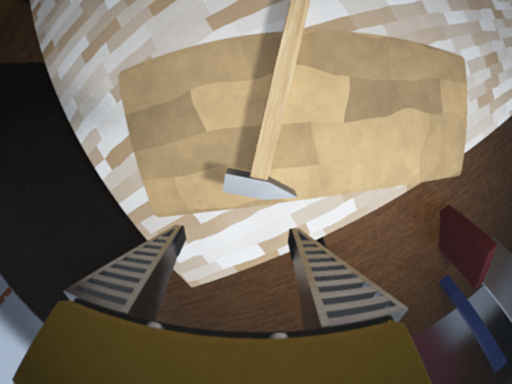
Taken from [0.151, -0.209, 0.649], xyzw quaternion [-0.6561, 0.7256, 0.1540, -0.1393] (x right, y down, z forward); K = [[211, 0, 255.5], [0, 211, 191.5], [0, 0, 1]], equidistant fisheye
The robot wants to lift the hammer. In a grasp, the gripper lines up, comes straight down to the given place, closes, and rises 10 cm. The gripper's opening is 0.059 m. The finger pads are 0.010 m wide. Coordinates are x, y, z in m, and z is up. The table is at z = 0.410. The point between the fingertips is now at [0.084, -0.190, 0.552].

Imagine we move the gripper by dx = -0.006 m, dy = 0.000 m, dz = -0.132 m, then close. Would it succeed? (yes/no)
yes

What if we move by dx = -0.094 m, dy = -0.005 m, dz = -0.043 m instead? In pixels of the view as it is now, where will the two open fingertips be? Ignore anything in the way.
[228, 284] and [288, 284]

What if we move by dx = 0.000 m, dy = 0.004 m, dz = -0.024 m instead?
[189, 212] and [276, 214]

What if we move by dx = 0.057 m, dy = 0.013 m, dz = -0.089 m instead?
[189, 120] and [255, 119]
